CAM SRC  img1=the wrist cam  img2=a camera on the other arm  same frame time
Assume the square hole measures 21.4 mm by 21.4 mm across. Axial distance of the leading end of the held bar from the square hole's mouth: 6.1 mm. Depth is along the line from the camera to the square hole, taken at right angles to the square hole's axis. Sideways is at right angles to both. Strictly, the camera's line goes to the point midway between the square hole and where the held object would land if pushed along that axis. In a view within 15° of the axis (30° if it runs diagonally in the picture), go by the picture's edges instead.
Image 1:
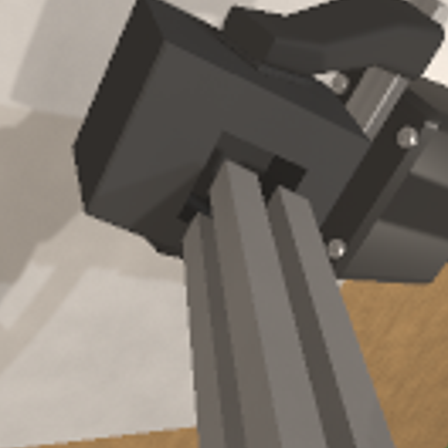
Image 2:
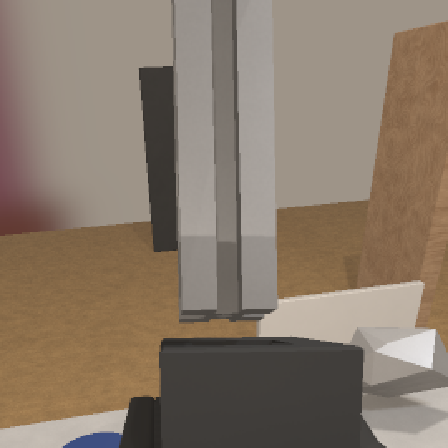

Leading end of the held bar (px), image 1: (244, 220)
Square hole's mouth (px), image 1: (242, 194)
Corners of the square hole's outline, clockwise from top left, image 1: (223, 130), (308, 169), (259, 252), (176, 218)
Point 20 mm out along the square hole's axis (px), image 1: (261, 236)
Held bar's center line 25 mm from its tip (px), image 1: (255, 271)
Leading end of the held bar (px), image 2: (224, 316)
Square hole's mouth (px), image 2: (236, 342)
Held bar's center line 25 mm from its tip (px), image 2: (221, 205)
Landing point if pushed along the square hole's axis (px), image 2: (224, 343)
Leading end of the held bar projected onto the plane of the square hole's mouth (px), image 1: (238, 208)
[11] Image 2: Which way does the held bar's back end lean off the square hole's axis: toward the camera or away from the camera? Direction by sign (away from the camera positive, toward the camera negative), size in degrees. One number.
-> 8
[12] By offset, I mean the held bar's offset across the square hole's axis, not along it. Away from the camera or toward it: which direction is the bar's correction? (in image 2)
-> Away from the camera.
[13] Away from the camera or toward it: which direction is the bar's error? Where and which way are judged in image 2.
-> Toward the camera.
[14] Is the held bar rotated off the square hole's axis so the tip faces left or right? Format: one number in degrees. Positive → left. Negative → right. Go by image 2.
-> -1
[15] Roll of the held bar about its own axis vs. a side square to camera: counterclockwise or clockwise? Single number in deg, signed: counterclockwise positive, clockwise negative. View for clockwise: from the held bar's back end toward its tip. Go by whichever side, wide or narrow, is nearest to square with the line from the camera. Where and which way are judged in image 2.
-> 7
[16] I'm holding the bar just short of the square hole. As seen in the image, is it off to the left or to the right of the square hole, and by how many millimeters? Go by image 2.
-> To the left, 3 mm
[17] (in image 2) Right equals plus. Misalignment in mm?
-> -3 mm
